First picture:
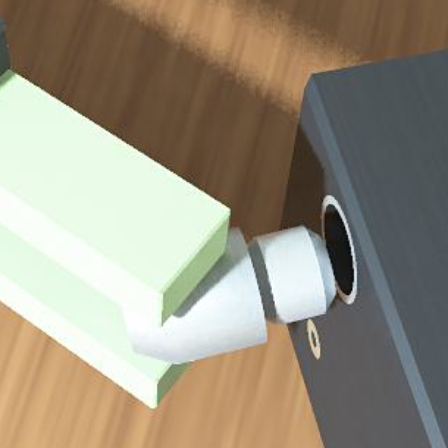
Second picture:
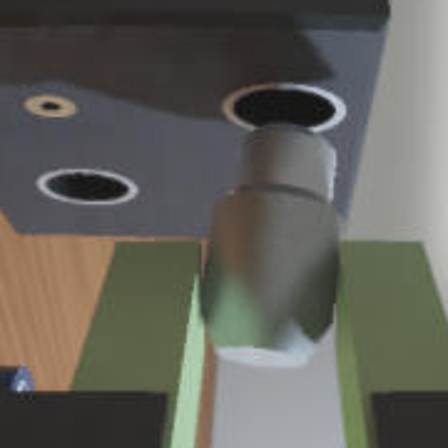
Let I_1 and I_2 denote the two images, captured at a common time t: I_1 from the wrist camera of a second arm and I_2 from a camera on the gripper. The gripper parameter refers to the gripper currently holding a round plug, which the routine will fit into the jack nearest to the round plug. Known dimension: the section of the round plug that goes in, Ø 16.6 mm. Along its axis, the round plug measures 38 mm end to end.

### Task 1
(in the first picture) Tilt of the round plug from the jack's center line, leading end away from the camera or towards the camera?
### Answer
Towards
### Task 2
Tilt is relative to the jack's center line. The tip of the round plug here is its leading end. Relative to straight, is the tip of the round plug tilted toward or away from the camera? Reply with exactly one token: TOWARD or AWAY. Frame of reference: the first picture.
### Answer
TOWARD
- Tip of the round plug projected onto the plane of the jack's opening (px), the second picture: (289, 118)
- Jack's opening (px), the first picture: (338, 249)
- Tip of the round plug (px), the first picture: (326, 266)
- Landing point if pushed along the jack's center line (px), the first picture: (344, 262)
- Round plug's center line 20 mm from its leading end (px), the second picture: (273, 250)
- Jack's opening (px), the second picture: (284, 110)
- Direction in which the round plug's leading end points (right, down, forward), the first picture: [0.97, -0.24, 0.01]
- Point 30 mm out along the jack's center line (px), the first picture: (180, 280)
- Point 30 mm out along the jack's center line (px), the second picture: (279, 284)
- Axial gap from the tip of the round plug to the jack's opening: 3.5 mm
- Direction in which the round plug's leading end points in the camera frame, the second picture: [0.12, -0.96, 0.24]
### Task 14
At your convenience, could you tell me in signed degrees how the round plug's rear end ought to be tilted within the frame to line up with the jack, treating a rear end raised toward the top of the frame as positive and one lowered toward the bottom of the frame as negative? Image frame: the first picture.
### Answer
+3°
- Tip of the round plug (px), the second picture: (288, 137)
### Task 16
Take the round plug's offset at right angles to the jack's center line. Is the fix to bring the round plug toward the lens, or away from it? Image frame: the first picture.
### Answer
Away from the lens, 2.3 mm.
